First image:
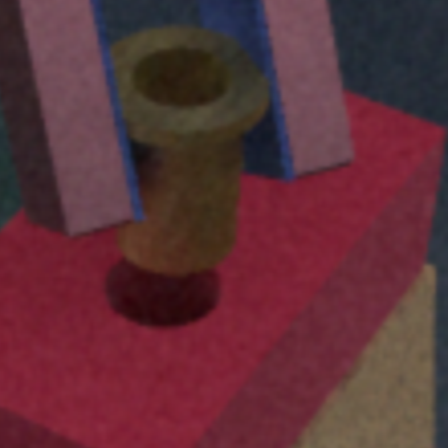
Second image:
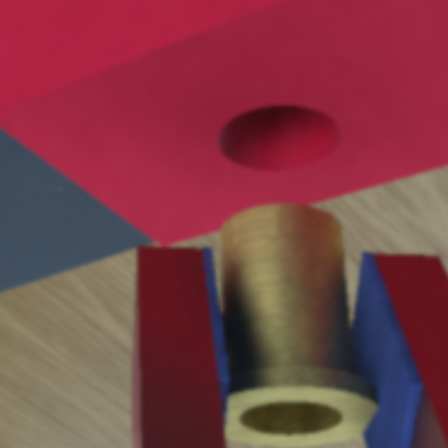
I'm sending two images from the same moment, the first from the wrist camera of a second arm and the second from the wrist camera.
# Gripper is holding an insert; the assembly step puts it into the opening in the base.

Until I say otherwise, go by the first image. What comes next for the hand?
Move the insert 1.2 mm to the left and 2.5 mm away from the viewer. Then guide it straight in.
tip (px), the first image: (176,233)
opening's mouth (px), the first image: (163,286)
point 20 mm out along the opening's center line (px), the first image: (167,148)
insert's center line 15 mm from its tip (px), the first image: (179,123)
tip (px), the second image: (280,233)
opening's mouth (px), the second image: (278,139)
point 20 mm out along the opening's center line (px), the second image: (288,303)
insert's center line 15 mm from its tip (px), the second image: (287,362)
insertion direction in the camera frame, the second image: [0.04, -0.86, 0.50]
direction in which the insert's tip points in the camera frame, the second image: [0.04, -0.86, 0.50]
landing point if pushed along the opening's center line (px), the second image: (276,152)
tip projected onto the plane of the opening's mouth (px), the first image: (174,302)
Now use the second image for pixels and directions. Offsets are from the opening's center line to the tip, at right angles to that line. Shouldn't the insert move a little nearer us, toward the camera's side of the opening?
Yes
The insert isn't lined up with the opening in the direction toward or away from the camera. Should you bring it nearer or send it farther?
Nearer
